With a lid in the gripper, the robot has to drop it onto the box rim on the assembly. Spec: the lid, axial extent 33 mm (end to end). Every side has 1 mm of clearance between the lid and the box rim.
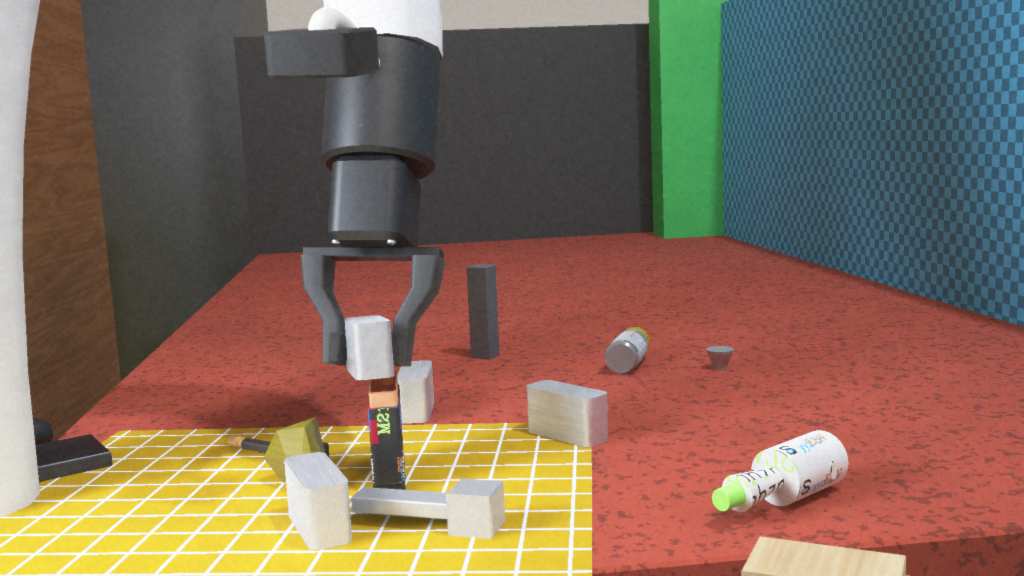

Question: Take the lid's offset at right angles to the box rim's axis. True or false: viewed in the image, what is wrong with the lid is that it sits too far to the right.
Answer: False

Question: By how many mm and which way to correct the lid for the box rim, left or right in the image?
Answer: 7.7 mm right

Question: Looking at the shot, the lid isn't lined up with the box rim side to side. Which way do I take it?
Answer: Right

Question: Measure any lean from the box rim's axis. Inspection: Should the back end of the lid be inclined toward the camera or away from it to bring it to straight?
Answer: The back end should be inclined 6° toward the camera.

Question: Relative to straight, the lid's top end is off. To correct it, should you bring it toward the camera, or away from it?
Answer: toward
